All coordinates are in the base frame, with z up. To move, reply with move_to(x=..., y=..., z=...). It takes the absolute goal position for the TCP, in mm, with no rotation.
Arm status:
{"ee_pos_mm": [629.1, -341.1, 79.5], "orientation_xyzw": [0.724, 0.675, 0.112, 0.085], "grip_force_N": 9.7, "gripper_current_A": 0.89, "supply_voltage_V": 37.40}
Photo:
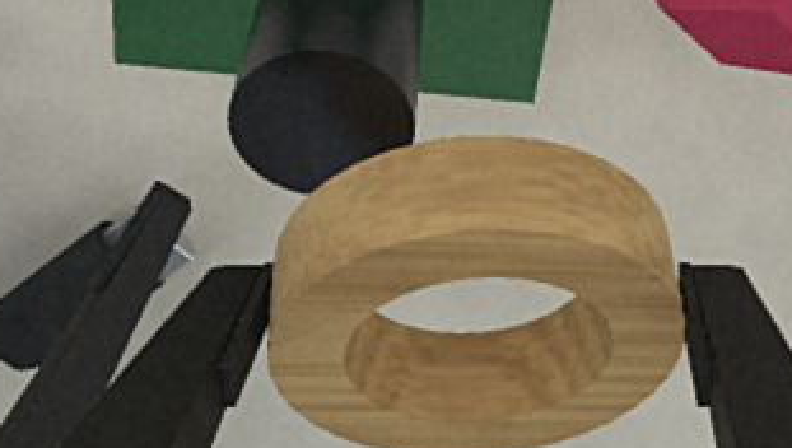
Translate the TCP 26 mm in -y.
move_to(x=629.1, y=-367.1, z=79.5)

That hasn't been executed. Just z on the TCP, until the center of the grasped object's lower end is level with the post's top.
move_to(x=629.1, y=-341.1, z=60.0)
